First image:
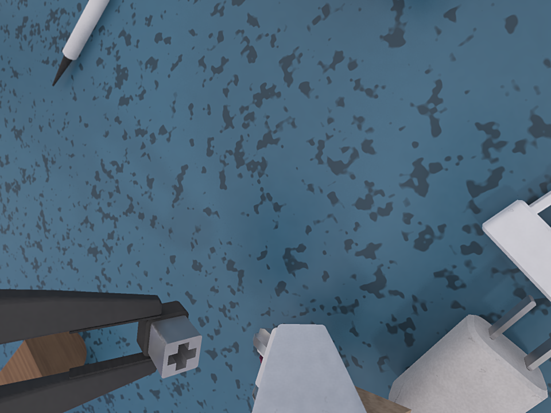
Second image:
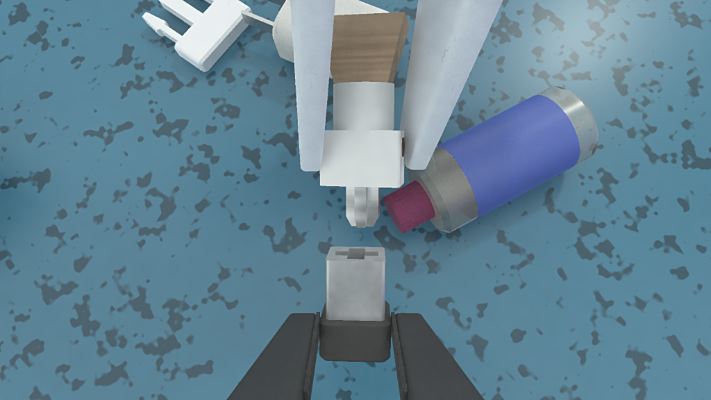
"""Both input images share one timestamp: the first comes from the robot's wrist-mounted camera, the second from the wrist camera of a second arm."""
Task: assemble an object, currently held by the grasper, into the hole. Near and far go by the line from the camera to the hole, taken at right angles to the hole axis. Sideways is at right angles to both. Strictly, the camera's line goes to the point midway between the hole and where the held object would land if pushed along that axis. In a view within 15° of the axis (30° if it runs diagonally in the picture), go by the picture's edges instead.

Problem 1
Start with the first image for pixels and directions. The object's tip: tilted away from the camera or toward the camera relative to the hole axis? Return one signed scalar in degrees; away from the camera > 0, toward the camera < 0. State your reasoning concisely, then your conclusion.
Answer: If it were straight, the object would be seen about 51° from end-on
It's seen about 51° from end-on
Its tail end leans 51 - 51 = 0°
Answer: 0
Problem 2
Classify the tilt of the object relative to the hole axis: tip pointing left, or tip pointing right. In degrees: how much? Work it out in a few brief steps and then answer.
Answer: Tip at (260, 335)
10 mm back along its center line: (274, 349)
If it were straight, that would be at (274, 349)
The difference has a component of 0.2 px left
At about 2.61 px/mm, that's 0.2 / 2.61 = 0.1 mm
Its tail end leans asin(0.1 / 10) = 1° that way, so its tip points right
Answer: 1 deg right
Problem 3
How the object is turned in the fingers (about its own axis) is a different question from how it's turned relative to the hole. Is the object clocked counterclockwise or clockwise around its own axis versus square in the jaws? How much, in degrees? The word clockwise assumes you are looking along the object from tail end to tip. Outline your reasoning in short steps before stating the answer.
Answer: Across its tip, its midline runs from (257, 342) to (262, 327)
Square in the fingers, that would run from (260, 342) to (260, 328)
So it's rolled about 20° clockwise
Answer: 20 deg clockwise
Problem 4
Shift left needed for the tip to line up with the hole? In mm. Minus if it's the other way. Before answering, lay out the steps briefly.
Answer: Tip at (260, 335), hole at (182, 356)
Gap along the axis ≈ 0.4 mm
Pushed straight in, it lands at (259, 335)
Its miss has a component of 72.2 px right
Scale that way ≈ 2.75 px/mm
Offset = 72.2 / 2.75 = 26.3 mm
Answer: 26.3
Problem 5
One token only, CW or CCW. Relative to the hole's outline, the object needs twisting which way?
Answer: CCW
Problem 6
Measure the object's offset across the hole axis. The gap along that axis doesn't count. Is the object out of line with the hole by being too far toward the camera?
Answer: No
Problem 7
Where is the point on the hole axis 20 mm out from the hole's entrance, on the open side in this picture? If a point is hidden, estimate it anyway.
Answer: (208, 394)
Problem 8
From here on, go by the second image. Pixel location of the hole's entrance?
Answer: (356, 253)
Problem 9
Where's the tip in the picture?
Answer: (362, 225)
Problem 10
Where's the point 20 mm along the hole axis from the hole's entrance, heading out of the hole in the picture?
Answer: (356, 171)
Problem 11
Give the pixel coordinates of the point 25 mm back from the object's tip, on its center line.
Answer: (363, 145)
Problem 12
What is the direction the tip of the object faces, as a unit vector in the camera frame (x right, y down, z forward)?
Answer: [0.00, 0.99, 0.14]
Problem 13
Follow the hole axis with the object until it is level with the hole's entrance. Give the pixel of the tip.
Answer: (362, 226)
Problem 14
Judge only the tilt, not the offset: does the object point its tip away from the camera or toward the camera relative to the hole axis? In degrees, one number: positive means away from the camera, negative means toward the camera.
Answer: 1
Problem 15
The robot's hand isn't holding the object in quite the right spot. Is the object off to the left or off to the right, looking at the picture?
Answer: It's off to the right.
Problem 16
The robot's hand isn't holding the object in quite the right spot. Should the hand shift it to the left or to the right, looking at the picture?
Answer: It should shift it to the left.
